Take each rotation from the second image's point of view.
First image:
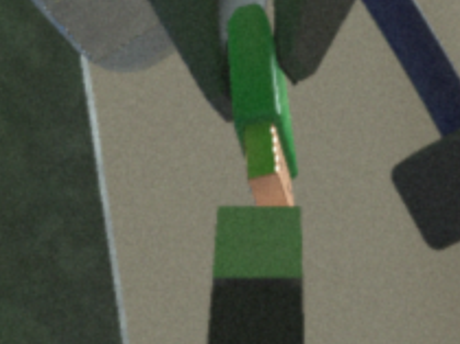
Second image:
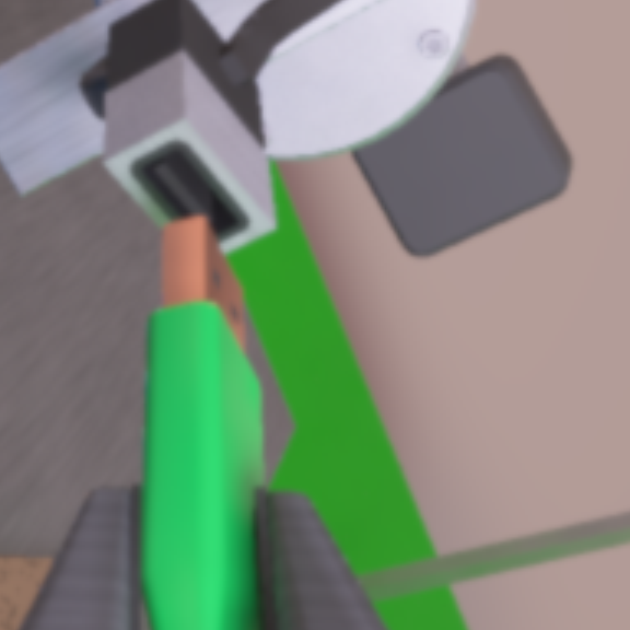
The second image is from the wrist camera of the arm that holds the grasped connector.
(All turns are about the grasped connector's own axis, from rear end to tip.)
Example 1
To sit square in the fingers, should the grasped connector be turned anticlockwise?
No
